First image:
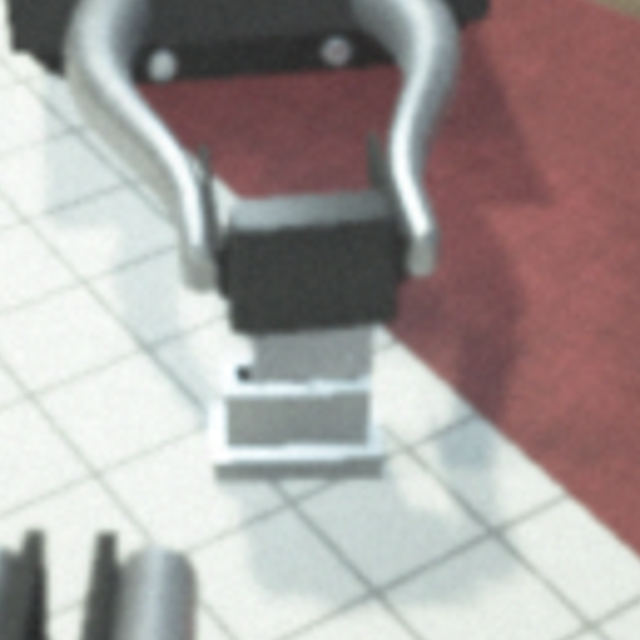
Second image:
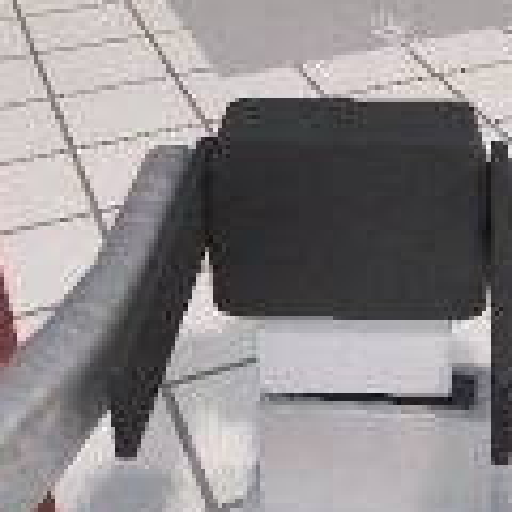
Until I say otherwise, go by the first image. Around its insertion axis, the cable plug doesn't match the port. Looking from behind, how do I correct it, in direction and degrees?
Clockwise by 5°
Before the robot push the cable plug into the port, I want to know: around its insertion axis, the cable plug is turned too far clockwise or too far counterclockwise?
Too far counterclockwise
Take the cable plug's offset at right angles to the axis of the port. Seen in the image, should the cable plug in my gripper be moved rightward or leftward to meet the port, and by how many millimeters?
Leftward, 2.4 mm
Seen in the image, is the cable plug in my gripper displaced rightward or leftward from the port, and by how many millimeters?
Rightward, 2.4 mm
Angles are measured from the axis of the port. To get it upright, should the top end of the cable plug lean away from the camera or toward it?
toward
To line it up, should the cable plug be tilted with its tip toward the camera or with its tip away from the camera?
Tilt it 4° with its tip away from the camera.
